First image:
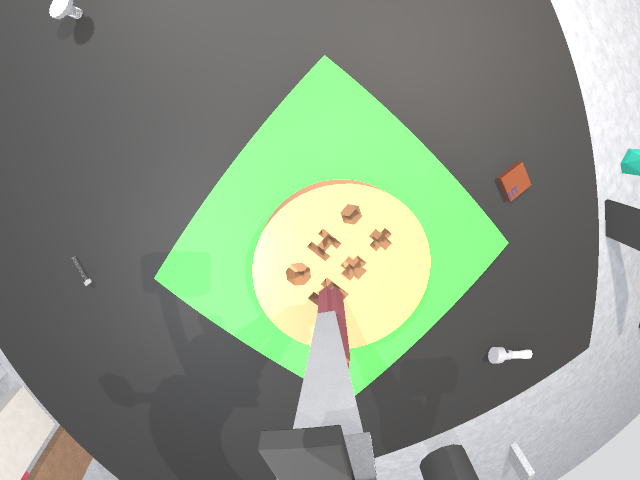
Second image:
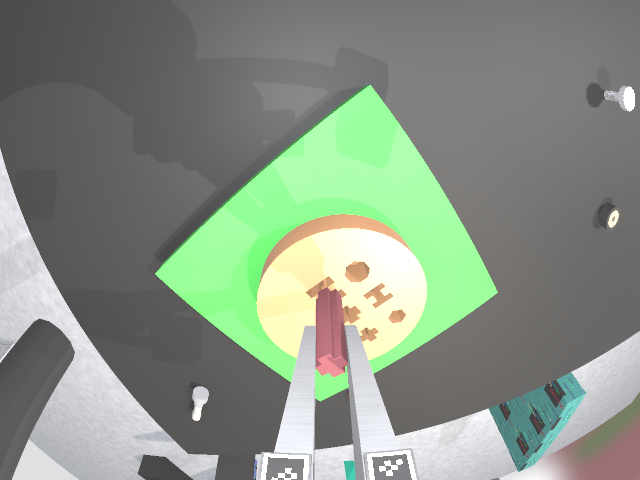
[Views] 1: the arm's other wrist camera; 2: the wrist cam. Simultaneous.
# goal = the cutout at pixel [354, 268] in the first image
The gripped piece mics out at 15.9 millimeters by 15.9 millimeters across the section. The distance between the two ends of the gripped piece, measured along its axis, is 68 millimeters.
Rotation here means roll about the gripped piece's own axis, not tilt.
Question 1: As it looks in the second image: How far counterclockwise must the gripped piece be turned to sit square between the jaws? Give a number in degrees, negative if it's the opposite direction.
-32
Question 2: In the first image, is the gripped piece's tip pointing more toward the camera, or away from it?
away
